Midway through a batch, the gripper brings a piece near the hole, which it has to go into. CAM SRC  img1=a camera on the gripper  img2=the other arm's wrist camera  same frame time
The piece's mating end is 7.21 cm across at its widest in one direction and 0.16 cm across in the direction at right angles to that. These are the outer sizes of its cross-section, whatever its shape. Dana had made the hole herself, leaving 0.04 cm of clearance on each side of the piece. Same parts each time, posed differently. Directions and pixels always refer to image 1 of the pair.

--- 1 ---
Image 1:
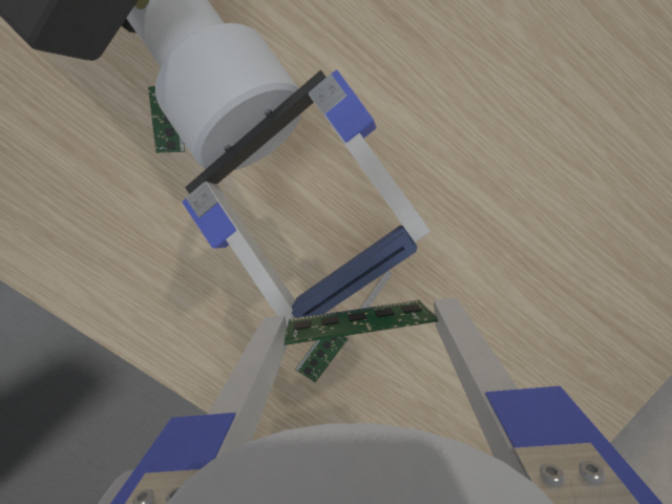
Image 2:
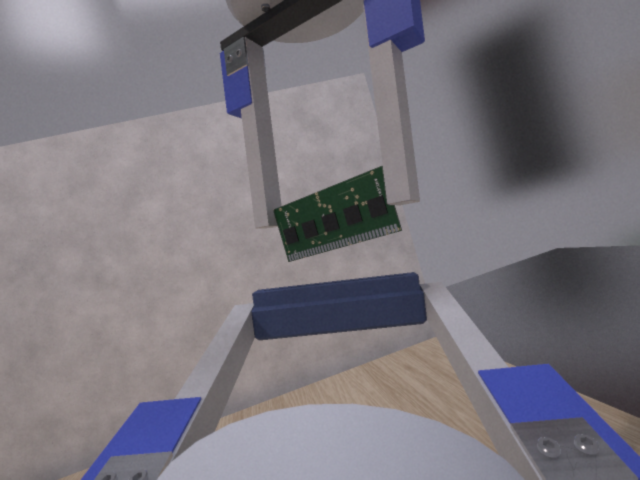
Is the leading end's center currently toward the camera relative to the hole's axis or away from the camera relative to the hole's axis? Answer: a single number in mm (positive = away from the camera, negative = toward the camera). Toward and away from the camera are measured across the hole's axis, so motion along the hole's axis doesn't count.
10

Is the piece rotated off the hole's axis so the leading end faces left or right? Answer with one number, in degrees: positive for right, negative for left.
-7

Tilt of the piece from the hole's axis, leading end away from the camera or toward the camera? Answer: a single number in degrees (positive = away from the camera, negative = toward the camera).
6

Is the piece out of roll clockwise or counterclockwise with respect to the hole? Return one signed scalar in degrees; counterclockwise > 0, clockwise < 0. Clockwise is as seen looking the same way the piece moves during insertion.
-29

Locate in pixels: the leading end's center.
(354,310)

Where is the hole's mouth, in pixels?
(351,282)

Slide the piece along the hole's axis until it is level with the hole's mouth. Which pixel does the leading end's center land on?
(355,299)

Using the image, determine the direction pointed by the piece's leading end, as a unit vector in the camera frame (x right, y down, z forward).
[-0.06, -0.16, 0.99]

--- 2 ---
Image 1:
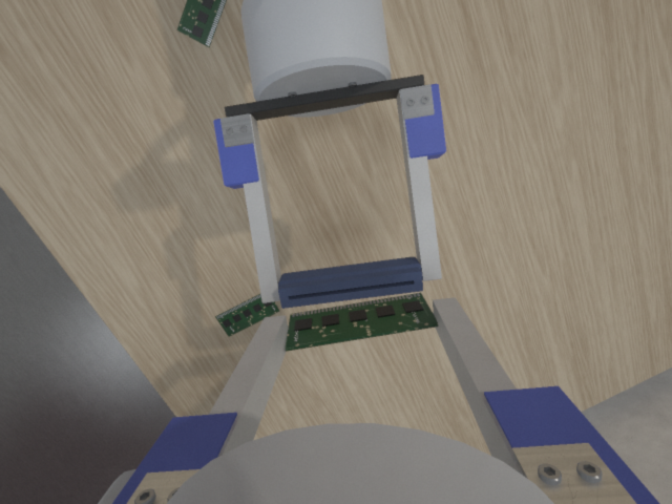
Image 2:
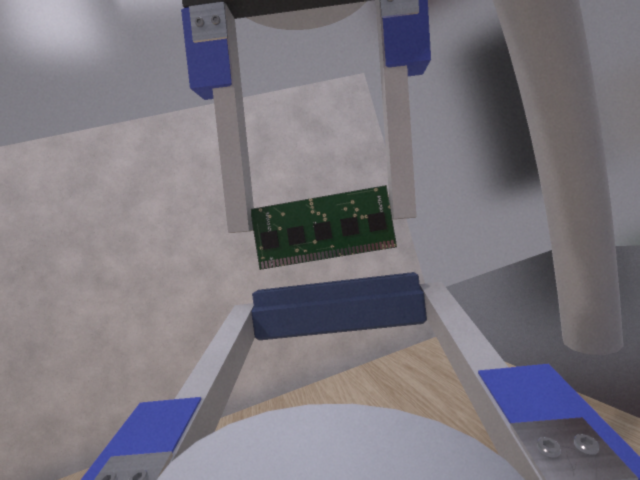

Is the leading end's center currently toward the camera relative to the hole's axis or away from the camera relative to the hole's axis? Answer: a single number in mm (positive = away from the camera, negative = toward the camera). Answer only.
3

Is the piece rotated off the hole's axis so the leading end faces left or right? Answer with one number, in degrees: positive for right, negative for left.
-3

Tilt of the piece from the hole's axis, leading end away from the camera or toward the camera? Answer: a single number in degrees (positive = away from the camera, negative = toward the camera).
-3

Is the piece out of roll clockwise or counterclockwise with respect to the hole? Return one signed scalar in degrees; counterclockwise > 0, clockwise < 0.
1

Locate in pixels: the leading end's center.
(355,304)

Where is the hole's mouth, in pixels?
(350,290)

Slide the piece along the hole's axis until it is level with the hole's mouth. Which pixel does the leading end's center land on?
(354,294)

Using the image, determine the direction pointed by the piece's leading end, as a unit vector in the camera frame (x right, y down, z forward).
[-0.05, -0.36, 0.93]
